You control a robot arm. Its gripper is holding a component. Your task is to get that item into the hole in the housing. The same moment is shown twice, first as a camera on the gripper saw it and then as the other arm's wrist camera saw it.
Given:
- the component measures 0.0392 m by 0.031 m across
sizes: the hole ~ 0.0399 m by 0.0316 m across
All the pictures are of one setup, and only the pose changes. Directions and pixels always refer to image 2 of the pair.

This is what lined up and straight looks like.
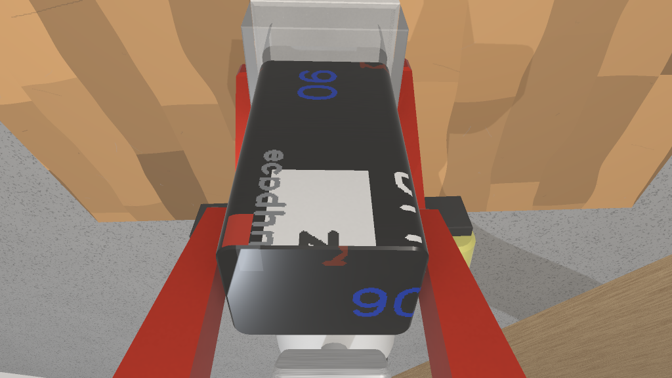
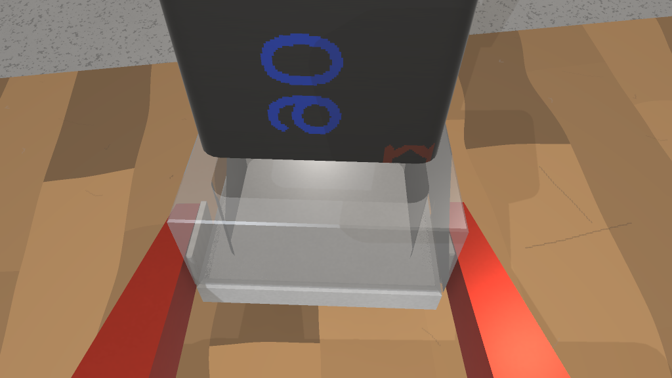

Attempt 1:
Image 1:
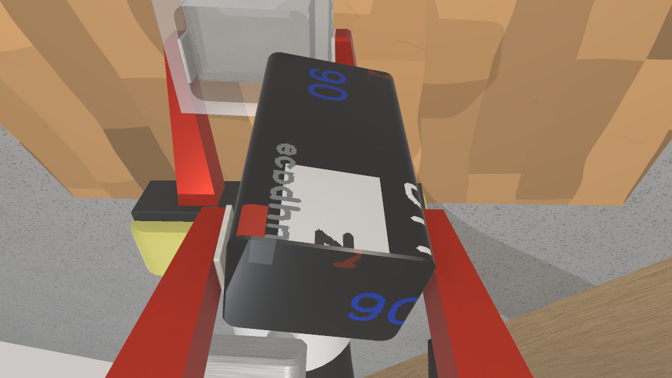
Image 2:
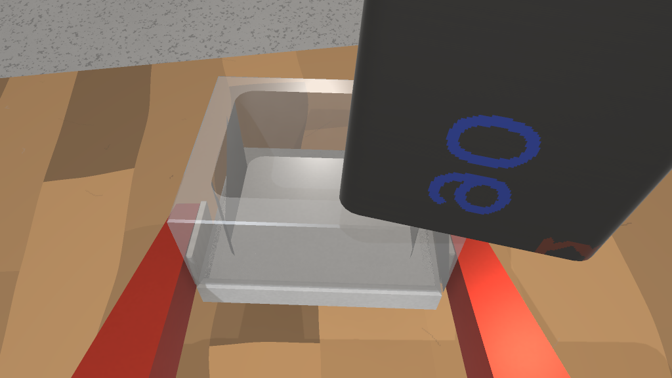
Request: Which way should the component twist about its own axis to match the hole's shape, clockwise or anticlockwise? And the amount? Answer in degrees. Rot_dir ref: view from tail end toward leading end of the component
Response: 10.4° anticlockwise

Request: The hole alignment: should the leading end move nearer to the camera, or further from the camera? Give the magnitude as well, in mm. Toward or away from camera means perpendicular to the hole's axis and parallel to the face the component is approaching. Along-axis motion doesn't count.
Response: 8 mm further

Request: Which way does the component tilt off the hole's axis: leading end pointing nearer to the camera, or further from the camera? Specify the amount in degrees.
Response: 1.9° nearer

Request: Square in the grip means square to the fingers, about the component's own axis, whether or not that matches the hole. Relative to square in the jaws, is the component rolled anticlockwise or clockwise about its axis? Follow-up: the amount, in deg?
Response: 10.4° clockwise
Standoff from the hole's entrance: 5 mm
